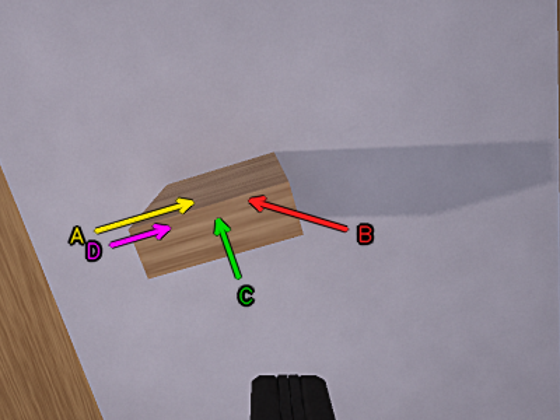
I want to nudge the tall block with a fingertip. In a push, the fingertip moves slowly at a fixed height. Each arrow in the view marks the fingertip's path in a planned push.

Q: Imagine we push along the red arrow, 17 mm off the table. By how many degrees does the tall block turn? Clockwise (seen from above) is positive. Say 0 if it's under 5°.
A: -12
